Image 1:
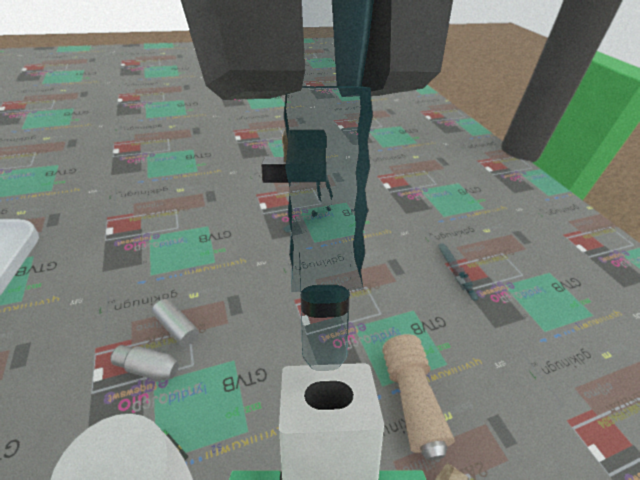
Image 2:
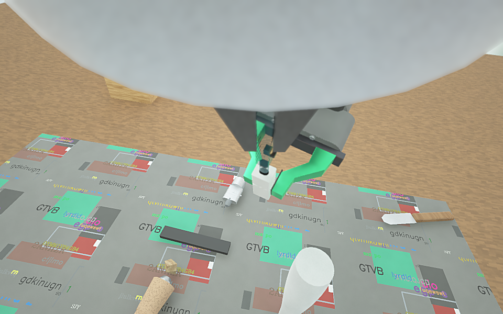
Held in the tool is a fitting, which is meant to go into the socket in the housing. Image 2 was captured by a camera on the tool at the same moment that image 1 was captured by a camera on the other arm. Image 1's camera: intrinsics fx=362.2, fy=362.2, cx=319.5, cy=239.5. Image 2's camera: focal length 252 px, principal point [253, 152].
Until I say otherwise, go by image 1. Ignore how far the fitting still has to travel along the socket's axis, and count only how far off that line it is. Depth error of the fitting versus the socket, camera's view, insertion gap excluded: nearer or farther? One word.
farther
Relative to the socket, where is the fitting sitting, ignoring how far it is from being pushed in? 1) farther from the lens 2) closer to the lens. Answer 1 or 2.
1
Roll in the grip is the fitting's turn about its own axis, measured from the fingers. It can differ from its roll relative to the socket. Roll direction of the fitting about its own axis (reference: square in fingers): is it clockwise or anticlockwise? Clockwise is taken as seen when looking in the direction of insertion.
Clockwise
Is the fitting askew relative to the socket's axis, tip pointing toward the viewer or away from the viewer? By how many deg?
0°
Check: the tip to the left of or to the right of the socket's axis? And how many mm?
Left, 0.7 mm
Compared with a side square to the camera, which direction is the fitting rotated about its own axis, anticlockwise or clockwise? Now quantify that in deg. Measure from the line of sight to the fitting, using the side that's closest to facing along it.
Anticlockwise, 4°
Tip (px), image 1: [324, 362]
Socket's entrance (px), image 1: [328, 394]
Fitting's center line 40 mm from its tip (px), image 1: [326, 43]
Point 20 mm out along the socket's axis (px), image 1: [331, 274]
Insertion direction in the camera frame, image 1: [0.00, 0.91, 0.41]
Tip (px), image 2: [264, 170]
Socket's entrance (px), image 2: [264, 171]
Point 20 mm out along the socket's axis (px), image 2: [264, 158]
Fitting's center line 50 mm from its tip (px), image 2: [265, 129]
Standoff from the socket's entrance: 5.0 mm
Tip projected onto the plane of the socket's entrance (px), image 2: [264, 173]
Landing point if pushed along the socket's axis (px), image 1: [324, 388]
